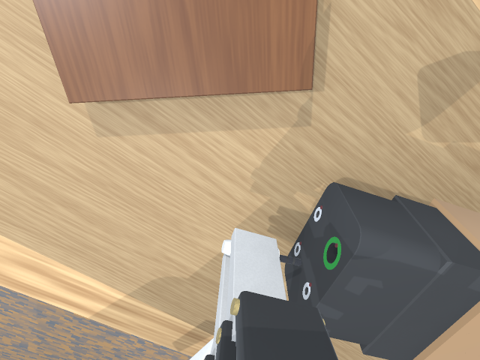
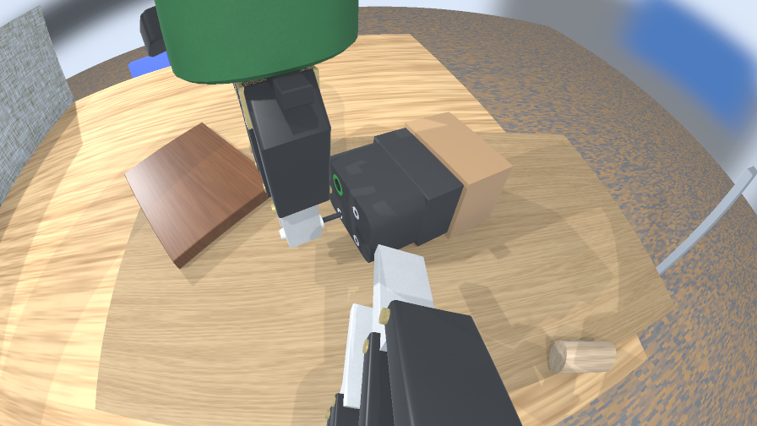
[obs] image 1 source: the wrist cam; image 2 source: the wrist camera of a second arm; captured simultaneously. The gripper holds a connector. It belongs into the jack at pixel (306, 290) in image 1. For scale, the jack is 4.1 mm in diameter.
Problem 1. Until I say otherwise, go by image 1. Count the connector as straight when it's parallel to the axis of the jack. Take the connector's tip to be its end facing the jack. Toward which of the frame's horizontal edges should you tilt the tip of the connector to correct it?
Toward the bottom edge

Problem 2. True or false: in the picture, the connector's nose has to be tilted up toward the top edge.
False

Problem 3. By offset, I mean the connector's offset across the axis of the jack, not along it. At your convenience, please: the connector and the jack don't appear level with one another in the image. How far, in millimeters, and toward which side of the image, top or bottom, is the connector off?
Toward the top, 12.8 mm

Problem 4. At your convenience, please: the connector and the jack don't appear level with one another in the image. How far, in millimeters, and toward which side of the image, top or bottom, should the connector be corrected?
Toward the bottom, 12.8 mm

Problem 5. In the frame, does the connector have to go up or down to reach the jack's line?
It has to go down in the frame.

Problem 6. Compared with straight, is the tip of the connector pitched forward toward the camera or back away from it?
The tip is pitched back away from the camera.
